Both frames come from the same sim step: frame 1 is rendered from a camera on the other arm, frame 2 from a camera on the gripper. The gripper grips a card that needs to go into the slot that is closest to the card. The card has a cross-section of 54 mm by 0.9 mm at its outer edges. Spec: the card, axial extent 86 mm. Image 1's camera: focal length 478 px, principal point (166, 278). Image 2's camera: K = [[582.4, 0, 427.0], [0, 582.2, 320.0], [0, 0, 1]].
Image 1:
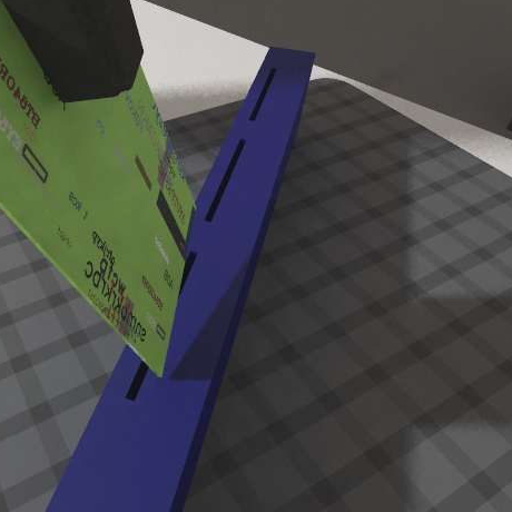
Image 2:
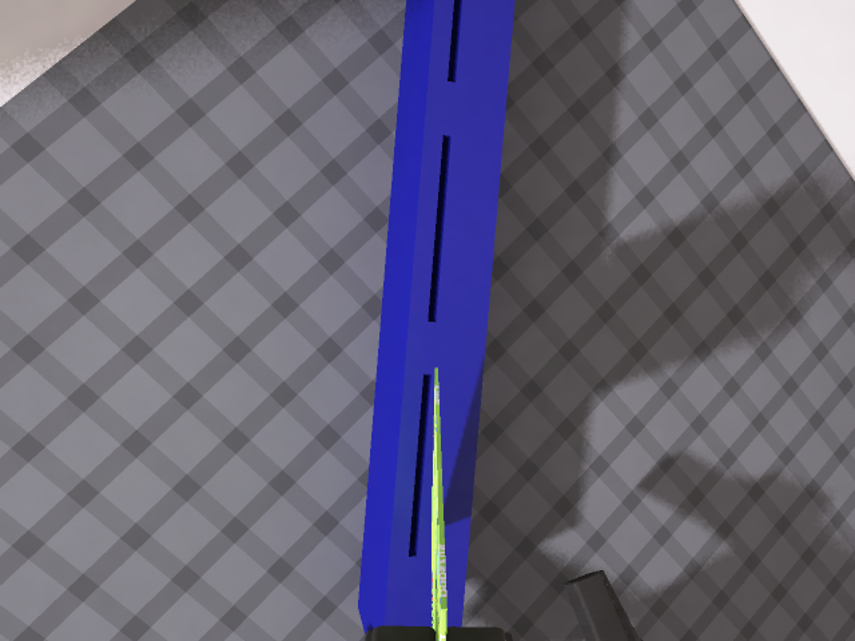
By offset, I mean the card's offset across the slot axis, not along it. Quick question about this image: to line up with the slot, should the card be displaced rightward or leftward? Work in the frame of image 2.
It should be displaced leftward.
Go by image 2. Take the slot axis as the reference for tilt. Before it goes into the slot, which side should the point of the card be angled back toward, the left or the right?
It should be angled back toward the left.
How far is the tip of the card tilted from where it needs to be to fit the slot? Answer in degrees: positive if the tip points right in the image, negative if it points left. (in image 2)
+14.3°
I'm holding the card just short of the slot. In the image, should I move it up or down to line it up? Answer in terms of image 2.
down
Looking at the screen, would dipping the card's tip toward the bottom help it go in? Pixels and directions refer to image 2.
Yes
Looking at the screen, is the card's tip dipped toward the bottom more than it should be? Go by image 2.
No
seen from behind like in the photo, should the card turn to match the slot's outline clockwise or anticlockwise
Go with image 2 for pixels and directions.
clockwise
